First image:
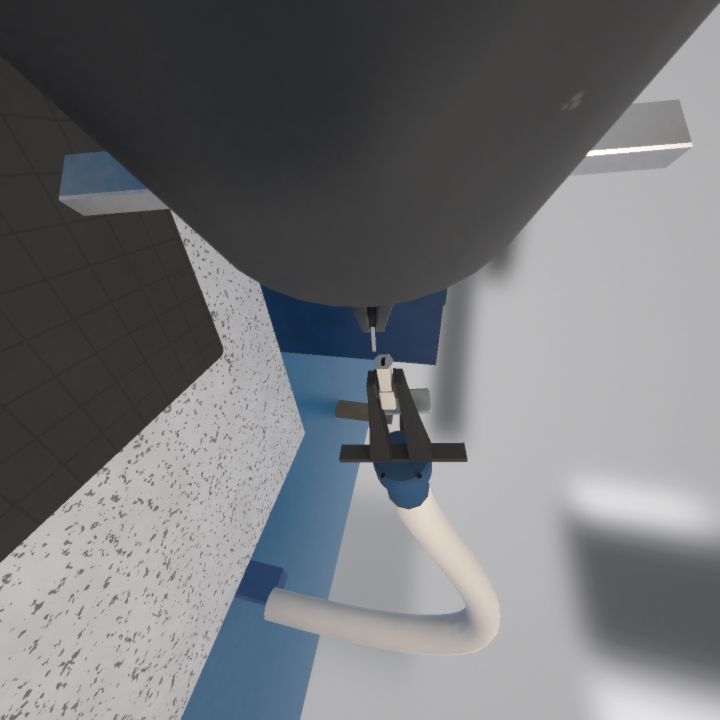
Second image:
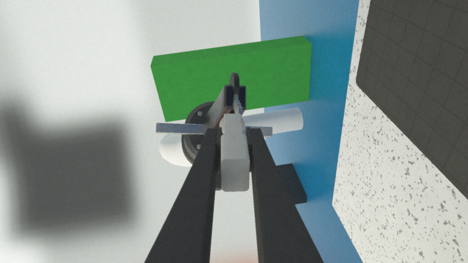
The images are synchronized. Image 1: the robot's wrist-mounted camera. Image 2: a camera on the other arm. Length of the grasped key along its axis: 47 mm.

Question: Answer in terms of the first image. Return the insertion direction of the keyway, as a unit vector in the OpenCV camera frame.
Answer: [0.16, 0.75, 0.64]
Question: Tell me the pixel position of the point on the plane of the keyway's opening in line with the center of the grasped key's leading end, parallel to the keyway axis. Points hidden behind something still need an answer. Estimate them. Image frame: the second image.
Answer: (241, 125)
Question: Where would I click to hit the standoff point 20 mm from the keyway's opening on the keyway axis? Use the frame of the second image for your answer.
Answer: (231, 109)
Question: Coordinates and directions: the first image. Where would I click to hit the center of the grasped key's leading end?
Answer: (374, 350)
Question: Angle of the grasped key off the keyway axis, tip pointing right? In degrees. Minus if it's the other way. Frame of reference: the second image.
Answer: 4
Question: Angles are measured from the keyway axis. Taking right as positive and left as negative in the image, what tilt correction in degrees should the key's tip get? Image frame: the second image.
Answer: -4°
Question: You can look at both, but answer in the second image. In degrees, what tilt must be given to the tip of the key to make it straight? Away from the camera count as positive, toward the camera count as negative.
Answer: -3°
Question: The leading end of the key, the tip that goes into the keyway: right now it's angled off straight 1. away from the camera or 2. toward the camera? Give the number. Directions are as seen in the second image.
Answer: 1
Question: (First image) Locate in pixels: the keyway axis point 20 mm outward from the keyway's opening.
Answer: (379, 339)
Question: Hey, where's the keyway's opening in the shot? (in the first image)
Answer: (383, 361)
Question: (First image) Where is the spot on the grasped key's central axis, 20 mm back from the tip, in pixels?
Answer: (372, 326)
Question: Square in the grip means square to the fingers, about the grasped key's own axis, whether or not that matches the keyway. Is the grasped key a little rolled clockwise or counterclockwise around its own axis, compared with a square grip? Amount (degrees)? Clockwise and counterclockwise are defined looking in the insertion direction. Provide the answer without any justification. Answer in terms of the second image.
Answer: Counterclockwise, 2 deg
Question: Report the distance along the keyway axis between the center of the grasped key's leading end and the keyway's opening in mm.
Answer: 11.0 mm
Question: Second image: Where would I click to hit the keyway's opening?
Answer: (232, 125)
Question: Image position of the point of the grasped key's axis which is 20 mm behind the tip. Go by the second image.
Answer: (236, 101)
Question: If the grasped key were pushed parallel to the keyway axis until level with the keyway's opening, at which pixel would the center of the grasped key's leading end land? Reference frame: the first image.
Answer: (376, 361)
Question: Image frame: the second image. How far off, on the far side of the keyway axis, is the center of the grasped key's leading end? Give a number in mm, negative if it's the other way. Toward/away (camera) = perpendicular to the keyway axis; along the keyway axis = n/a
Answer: 0.5
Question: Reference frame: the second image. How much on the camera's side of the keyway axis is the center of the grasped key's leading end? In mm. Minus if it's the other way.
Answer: -0.5
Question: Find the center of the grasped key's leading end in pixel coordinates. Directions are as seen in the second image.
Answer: (240, 116)
